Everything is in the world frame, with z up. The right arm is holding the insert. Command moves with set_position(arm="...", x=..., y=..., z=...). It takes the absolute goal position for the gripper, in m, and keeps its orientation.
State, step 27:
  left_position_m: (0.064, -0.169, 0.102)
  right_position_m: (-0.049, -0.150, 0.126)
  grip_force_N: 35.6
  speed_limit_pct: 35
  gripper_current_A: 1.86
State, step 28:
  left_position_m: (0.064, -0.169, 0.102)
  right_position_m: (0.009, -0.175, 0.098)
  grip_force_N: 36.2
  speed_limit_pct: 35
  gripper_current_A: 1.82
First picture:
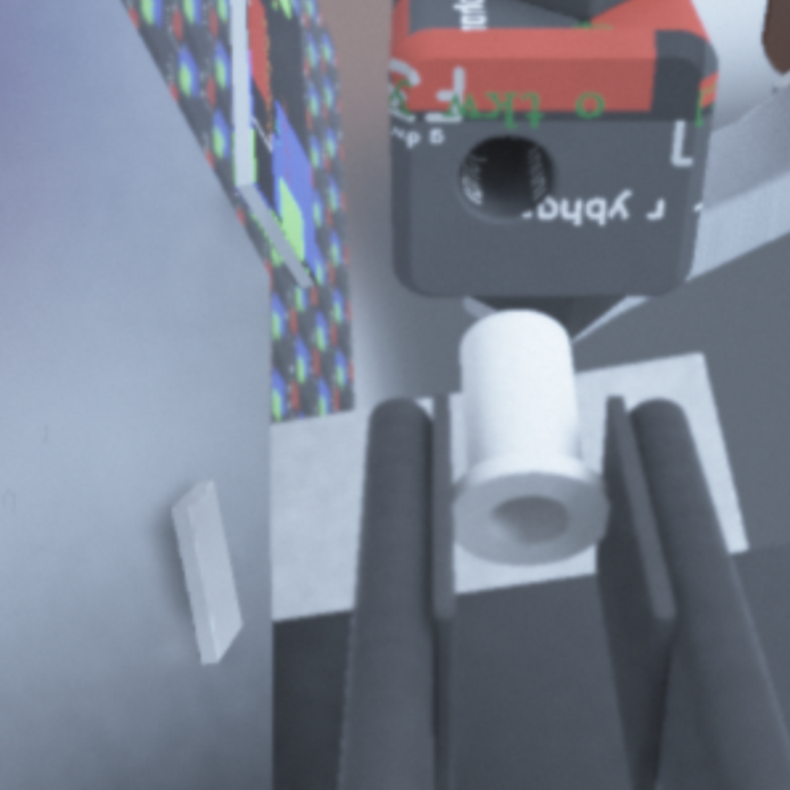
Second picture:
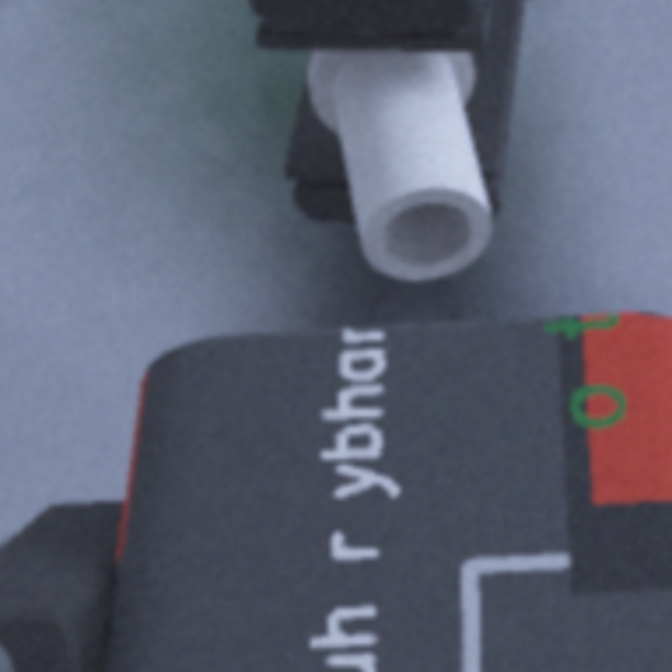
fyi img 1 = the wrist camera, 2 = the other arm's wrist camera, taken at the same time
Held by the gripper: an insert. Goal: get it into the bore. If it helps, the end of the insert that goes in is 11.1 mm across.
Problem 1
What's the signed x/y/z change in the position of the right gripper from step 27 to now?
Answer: (0.058, -0.025, -0.028)
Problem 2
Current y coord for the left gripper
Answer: -0.169 m
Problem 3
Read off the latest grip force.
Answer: 36.2 N
